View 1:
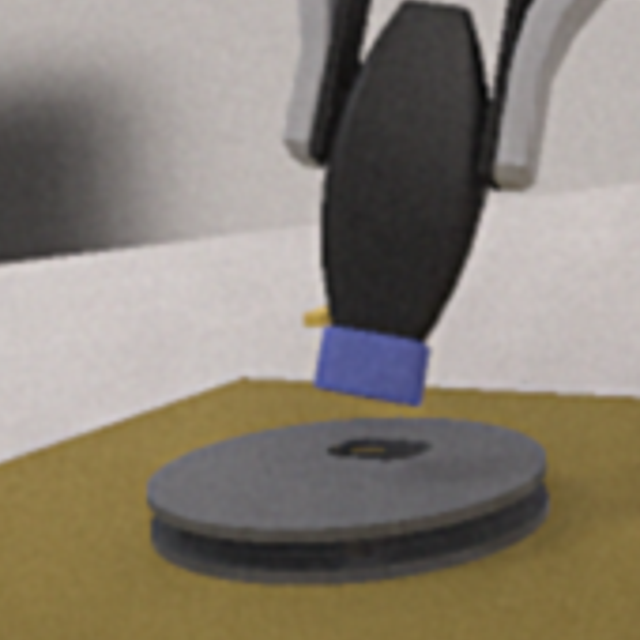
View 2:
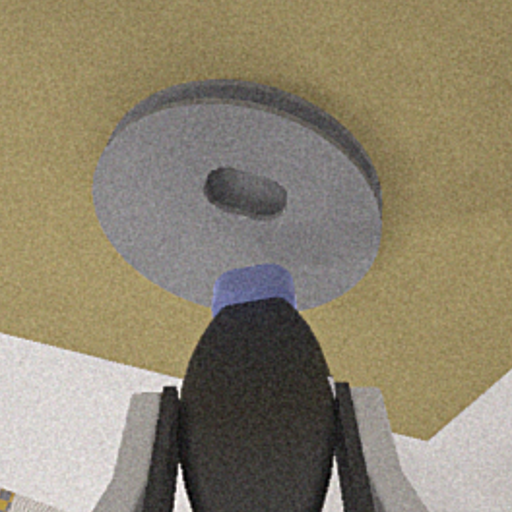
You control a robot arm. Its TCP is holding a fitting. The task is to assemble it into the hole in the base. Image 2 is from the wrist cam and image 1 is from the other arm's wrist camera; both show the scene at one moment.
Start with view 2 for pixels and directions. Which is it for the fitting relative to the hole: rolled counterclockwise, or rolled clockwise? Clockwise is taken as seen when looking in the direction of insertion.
counterclockwise

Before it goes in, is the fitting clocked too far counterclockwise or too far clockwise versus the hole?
counterclockwise

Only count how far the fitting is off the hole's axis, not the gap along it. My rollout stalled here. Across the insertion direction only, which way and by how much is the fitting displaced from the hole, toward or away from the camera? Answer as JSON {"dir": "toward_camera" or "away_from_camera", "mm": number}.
{"dir": "away_from_camera", "mm": 13.9}

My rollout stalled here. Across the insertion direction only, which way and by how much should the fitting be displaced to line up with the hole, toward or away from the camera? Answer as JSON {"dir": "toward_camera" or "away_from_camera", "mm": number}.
{"dir": "toward_camera", "mm": 13.9}

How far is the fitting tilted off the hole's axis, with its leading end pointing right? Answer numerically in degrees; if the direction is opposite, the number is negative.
-6

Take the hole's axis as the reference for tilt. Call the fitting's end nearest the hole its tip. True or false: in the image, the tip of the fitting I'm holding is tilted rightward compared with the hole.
False

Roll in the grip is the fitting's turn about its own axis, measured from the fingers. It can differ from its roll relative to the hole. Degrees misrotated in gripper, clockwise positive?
-10°

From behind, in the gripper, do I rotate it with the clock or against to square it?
with

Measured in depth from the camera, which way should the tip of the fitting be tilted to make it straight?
Toward the camera

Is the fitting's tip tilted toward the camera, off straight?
No.
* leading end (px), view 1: (366, 396)
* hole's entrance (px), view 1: (379, 448)
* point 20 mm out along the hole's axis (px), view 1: (369, 325)
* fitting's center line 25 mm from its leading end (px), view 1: (396, 234)
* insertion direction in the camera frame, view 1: [0.08, 0.99, 0.06]
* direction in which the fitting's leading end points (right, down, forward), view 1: [-0.18, 0.97, -0.19]
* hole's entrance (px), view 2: (245, 195)
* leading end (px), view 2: (254, 288)
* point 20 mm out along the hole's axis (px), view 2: (226, 270)
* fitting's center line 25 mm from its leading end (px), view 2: (255, 366)
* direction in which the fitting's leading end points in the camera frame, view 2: [-0.04, -0.55, 0.84]
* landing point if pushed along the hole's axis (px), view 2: (263, 247)
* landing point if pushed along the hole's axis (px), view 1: (373, 474)

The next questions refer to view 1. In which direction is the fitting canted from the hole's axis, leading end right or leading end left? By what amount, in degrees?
left, 15°

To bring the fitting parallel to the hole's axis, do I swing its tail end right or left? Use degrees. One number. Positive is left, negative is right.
+15
